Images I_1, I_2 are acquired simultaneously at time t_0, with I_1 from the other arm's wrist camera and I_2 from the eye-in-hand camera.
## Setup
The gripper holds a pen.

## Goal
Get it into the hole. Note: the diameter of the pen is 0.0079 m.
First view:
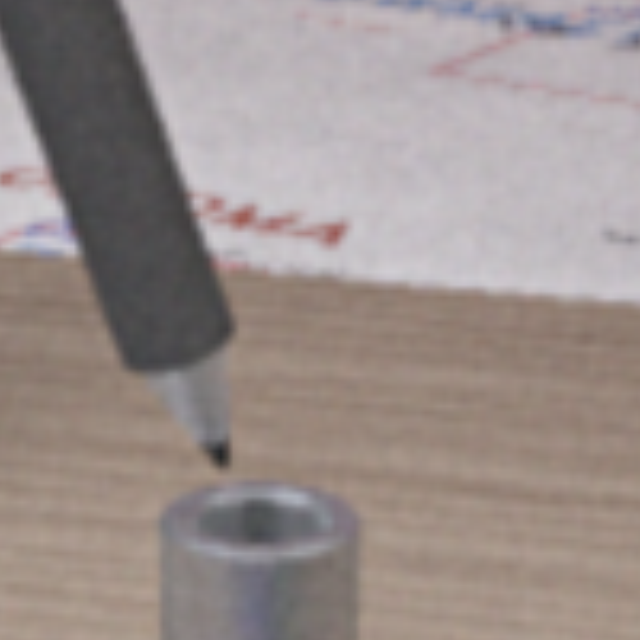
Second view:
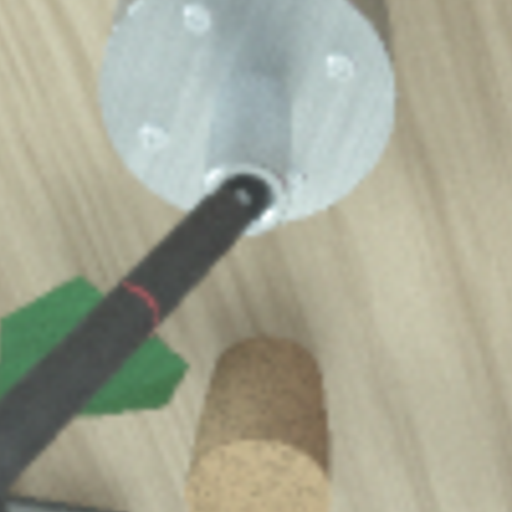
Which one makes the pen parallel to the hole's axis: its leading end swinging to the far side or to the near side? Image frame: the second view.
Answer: Near side
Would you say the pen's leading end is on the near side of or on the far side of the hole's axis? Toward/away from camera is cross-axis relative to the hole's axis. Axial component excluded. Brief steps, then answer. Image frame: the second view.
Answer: The second view: leading end at (246, 192), hole at (245, 200)
The first view: leading end at (223, 466), hole at (259, 515)
Let g be the gap along the axis, d the offset away from the second view's camera, and s the offset to the right in the second view
s ≈ 0.1 mm
In the second view it looks -1.2 mm out along the axis: 0.53 g + 0.85 d = -1.2
In the first view it looks 3.2 mm out along the axis: 0.93 g - 0.22 d + 0.29 s = 3.2
Solving: g = 2.7 mm, d = -3.1 mm
Answer: Near side
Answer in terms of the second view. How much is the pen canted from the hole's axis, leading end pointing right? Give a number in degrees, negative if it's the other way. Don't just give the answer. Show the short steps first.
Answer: Leading end at (246, 192)
50 mm back along its center line: (118, 325)
If it were straight, that would be at (227, 396)
The difference has a component of 115.2 px left
At about 7.76 px/mm, that's 115.2 / 7.76 = 14.8 mm
Its tail end leans asin(14.8 / 50) = 17° that way, so its leading end points right
Answer: 17
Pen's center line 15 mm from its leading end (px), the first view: (151, 270)
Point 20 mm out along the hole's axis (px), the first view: (259, 221)
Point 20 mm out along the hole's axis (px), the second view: (238, 273)
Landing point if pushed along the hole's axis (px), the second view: (247, 183)
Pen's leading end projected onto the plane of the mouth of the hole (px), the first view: (223, 504)
